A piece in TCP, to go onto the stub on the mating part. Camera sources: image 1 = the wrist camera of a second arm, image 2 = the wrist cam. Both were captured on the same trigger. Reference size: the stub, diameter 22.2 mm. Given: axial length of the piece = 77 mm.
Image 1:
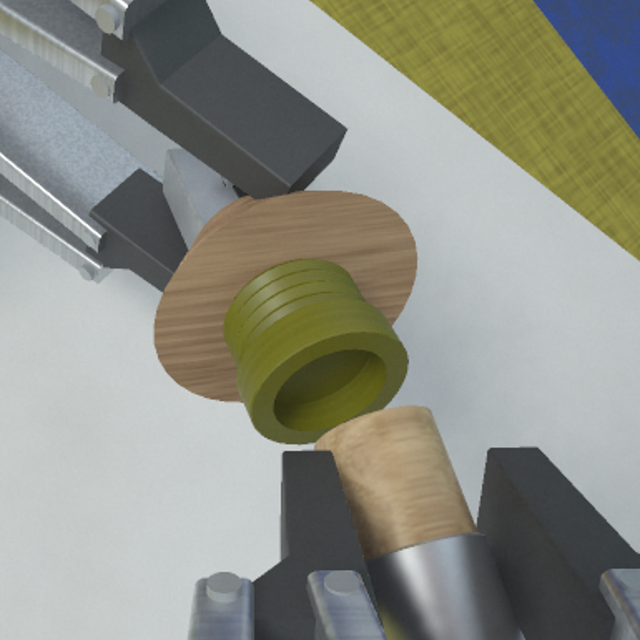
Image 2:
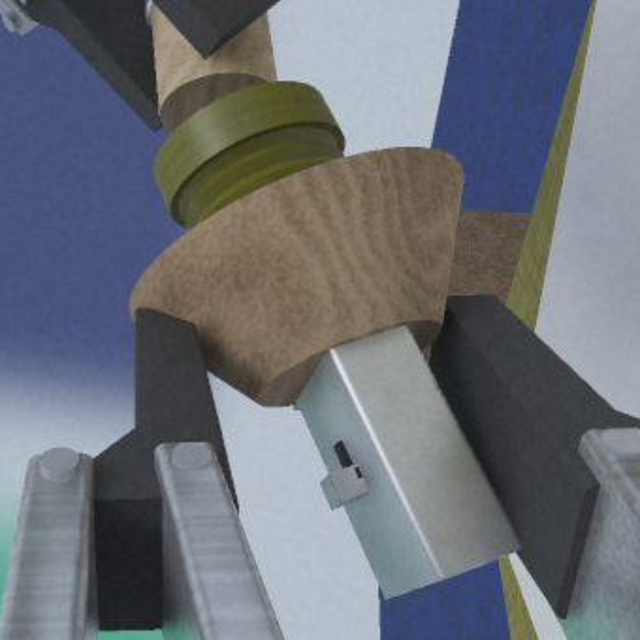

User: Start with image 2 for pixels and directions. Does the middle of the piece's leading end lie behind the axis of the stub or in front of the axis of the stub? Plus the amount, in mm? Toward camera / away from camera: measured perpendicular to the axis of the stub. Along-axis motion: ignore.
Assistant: In front, 4 mm
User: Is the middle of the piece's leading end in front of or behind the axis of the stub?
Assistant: In front
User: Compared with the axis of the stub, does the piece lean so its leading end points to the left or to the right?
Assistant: Left
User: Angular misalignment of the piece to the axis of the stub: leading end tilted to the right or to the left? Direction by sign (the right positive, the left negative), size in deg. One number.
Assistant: -16
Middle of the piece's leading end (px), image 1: [330, 392]
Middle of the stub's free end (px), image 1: [372, 432]
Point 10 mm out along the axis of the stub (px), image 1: [355, 384]
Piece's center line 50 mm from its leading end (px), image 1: [247, 233]
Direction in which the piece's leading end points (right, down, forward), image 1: [0.25, 0.75, -0.61]
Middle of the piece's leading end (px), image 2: [238, 140]
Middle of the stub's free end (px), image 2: [219, 109]
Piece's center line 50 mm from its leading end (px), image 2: [364, 401]
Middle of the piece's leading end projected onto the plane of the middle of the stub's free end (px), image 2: [232, 94]
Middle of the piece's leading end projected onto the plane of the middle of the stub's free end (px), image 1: [346, 439]
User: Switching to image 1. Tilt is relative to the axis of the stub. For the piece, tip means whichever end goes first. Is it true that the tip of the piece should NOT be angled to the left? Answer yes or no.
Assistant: no
